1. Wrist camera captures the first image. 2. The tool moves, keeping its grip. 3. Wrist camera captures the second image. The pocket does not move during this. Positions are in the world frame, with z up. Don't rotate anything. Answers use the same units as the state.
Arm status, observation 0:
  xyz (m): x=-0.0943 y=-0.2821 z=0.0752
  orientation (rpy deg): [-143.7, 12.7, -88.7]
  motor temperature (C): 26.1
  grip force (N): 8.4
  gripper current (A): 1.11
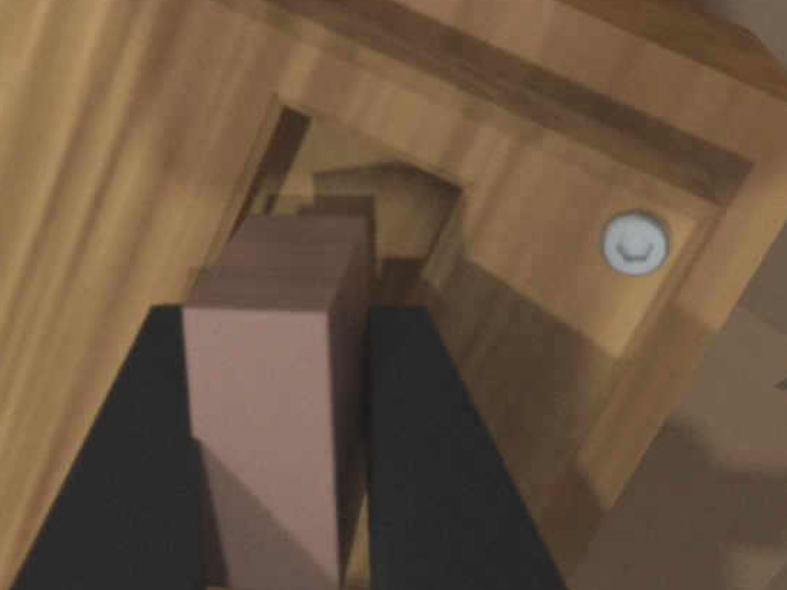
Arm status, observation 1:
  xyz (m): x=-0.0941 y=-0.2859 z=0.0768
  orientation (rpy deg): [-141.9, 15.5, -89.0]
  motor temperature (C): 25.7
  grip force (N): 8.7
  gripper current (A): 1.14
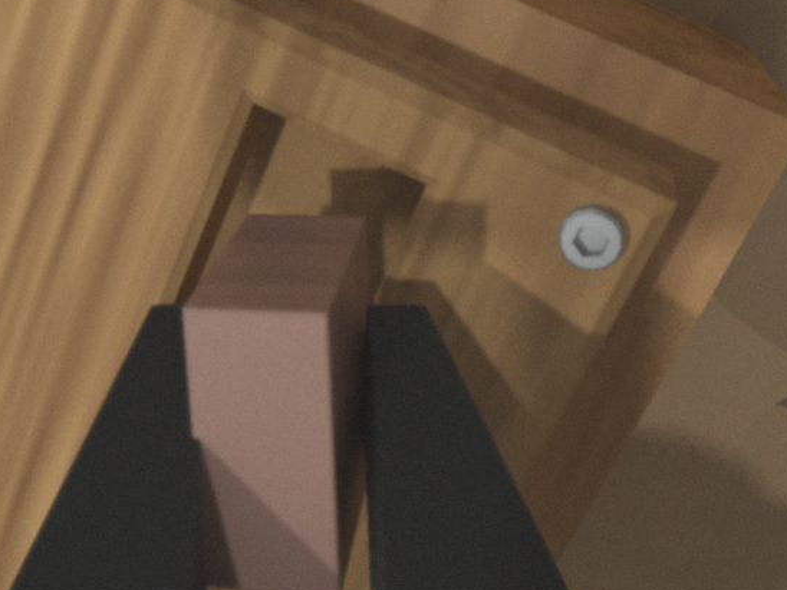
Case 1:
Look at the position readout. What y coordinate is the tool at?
-0.2859 m
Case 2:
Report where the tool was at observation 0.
x=-0.0943 y=-0.2821 z=0.0752
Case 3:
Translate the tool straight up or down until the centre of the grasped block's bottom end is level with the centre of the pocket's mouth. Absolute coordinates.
x=-0.0941 y=-0.2859 z=0.0735
